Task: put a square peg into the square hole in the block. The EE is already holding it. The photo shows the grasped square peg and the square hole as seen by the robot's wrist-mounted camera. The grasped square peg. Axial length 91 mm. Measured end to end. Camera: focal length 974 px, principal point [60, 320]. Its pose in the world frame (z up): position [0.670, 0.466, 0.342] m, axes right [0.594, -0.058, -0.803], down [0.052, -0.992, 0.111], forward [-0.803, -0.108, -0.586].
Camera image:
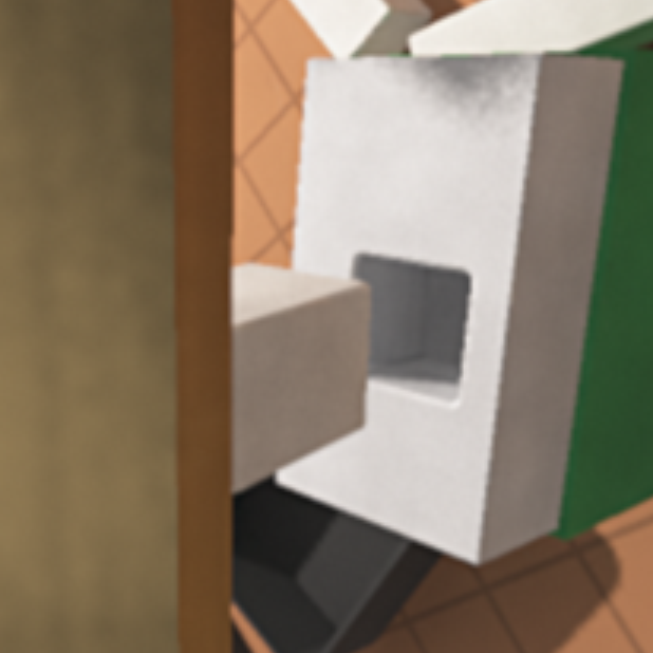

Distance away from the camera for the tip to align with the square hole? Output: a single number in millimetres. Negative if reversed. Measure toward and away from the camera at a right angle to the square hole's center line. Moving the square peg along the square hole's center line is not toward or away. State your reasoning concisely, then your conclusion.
Tip at [306, 343], square hole at [404, 327]
Gap along the axis ≈ 44.4 mm
Pushed straight in, it lands at [440, 317]
Its miss has a component of 37.6 px toward the camera
Scale that way ≈ 4.0 px/mm
Offset = 37.6 / 4.0 = 9.4 mm
=> 9.4
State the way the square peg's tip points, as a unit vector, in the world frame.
[-0.07, 0.09, -0.99]
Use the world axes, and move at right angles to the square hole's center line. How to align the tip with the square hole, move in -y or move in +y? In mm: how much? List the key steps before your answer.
Move down in the image ≈ 0.6 mm, along [0.22, -0.98, 0.00]
Move away from the camera ≈ 9.4 mm, along [-0.98, -0.22, 0.00]
y: 0.6 × -0.98 + 9.4 × -0.22 = -2.7 mm
=> 2.7 mm -y
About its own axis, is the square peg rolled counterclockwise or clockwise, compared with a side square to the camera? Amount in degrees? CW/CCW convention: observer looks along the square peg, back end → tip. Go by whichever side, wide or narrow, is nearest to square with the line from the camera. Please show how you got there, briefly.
Across its tip, its midline runs from [304, 406] to [308, 277]
Square to the camera, that would run from [331, 406] to [281, 280]
So it's rolled about 28° clockwise
=> 28° clockwise
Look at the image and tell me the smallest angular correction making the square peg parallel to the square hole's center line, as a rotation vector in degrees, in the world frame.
[-5, -4, 0]
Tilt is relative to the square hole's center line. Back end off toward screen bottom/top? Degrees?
Toward screen bottom, 6°
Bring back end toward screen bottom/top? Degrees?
Toward screen top, 6°
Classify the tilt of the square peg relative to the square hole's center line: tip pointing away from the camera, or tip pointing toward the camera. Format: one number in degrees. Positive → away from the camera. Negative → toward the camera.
3
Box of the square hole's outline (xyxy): [345, 254, 471, 405]
